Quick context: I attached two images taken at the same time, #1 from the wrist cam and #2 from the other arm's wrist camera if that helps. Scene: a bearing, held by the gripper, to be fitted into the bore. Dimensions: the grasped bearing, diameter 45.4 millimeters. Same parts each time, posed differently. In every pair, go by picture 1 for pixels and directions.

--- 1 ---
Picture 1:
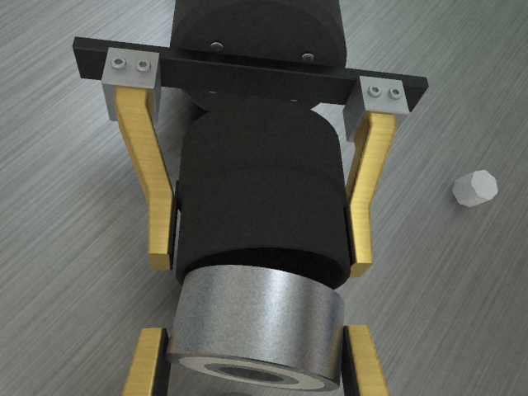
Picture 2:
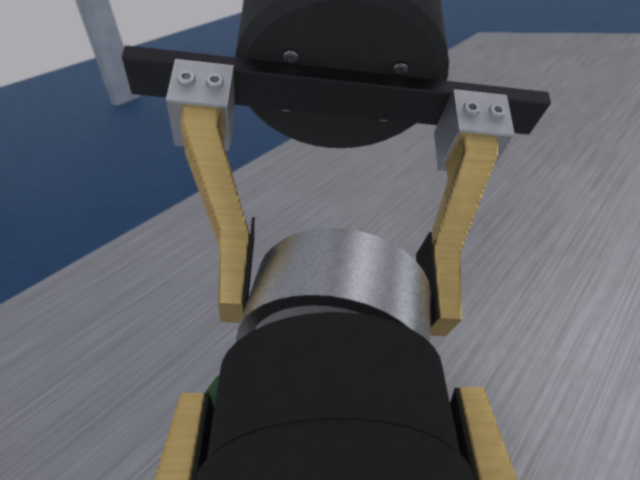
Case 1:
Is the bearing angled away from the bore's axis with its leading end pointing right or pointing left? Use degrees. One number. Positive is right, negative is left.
+9.8
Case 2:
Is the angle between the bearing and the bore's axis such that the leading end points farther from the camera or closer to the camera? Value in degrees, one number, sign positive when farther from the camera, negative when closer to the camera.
0.0
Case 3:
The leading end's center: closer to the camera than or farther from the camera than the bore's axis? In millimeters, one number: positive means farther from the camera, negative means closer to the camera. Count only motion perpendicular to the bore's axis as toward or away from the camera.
-0.1
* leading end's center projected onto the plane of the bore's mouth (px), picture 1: (263,279)

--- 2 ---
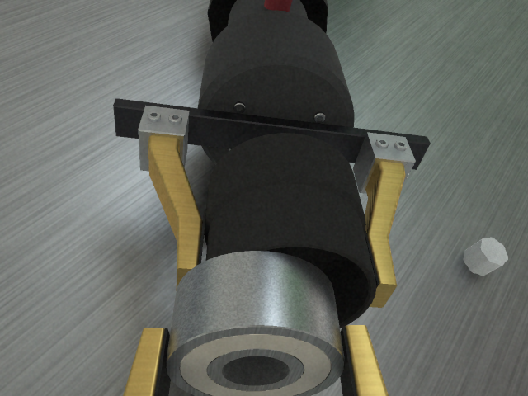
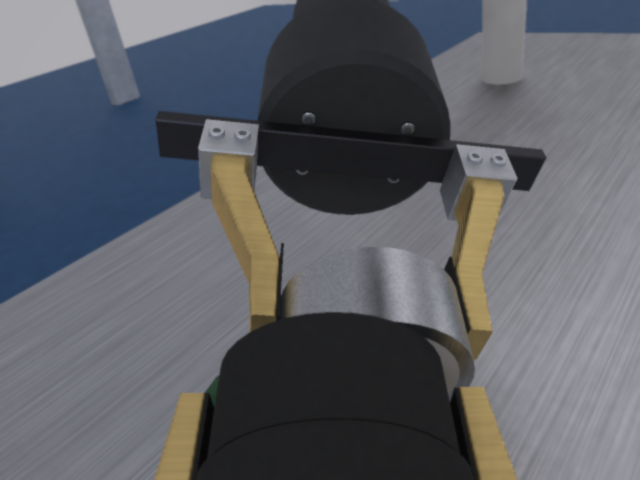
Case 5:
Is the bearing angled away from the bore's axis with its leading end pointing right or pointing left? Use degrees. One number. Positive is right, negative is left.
+0.1
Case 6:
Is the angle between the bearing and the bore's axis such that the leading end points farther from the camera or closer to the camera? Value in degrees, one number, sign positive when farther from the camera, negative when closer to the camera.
0.0
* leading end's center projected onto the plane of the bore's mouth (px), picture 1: (255,299)

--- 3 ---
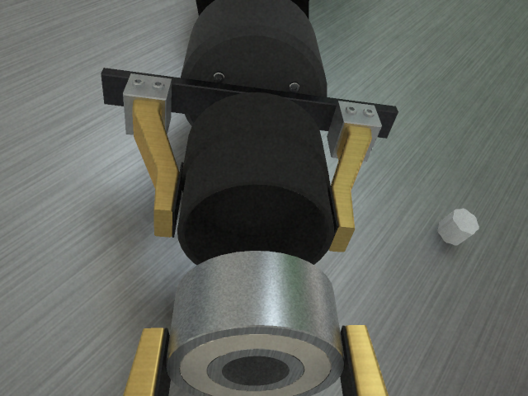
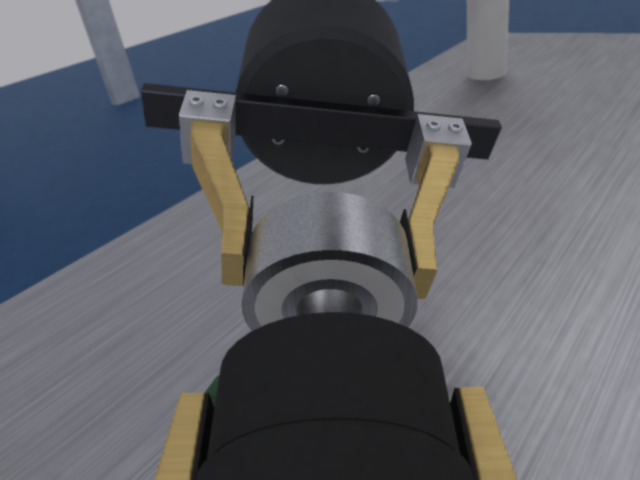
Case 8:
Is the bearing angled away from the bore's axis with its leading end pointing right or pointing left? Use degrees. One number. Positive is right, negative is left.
0.0
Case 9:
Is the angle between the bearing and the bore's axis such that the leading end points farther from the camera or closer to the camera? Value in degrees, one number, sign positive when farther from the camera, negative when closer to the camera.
0.0
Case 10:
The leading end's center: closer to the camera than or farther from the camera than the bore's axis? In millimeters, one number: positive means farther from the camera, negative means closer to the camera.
+2.6
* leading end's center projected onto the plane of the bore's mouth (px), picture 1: (254,243)

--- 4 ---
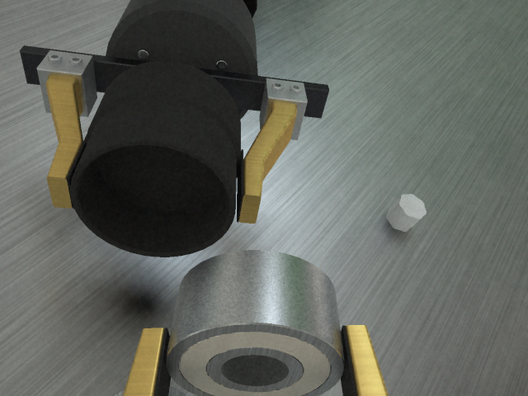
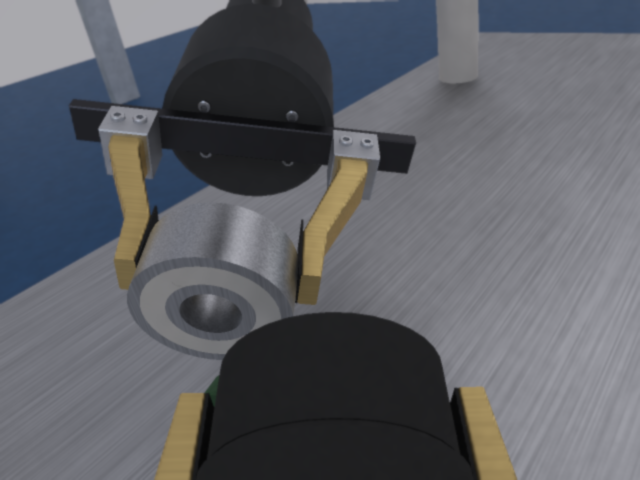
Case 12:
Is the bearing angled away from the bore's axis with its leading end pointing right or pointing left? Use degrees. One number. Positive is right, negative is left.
+3.0
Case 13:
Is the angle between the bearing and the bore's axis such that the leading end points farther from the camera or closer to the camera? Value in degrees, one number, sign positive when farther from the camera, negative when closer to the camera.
-0.5
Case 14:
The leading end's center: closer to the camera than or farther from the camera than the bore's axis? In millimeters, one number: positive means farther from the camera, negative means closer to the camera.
+9.5
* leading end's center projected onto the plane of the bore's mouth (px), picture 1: (255,234)

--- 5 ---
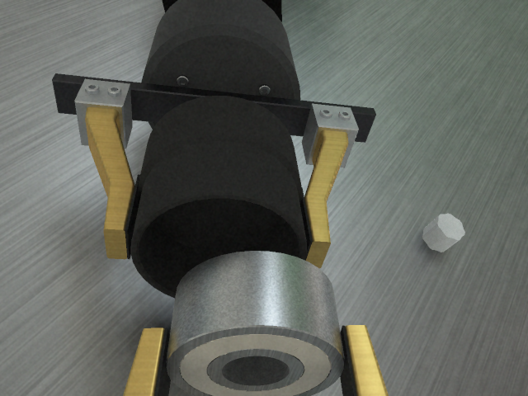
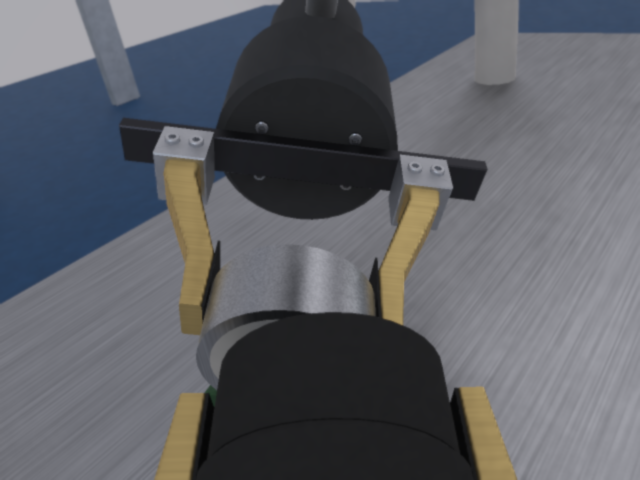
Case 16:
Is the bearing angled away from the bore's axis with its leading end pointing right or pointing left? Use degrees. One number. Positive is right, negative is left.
+2.4
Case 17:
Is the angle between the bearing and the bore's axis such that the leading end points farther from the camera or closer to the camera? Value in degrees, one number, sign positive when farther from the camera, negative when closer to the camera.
-1.0
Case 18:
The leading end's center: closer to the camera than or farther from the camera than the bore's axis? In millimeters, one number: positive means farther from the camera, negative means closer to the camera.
+9.7
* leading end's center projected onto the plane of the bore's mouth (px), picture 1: (253,277)
